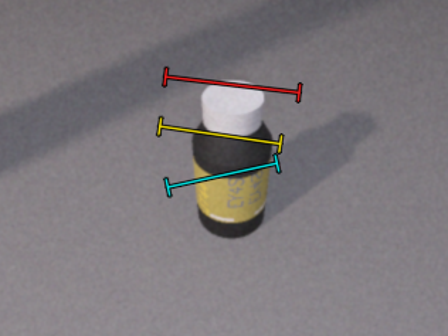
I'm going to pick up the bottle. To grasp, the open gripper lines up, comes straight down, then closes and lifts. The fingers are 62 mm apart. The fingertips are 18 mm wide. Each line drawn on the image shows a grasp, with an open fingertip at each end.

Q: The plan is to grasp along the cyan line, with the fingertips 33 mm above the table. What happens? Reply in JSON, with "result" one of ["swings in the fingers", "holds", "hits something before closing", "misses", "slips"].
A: {"result": "holds"}
